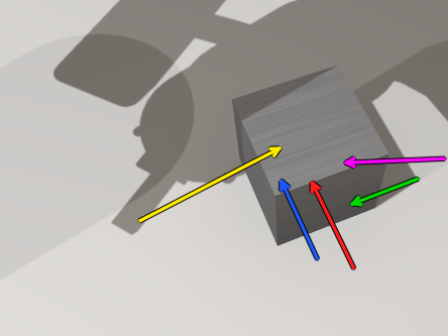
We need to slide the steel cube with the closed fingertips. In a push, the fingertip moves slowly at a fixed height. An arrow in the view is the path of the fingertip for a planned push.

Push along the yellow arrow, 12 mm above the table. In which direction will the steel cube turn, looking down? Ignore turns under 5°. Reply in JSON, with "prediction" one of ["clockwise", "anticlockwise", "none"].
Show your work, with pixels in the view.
The push goes from [140, 220] to [279, 148].
In the view, it goes mostly right.
The center of mass is at [307, 156]. Projected to the push's height, it's at [306, 168].
The push's line passes above the center of mass.
Pushing right, above the center of mass, turns it clockwise.
Answer: {"prediction": "clockwise"}
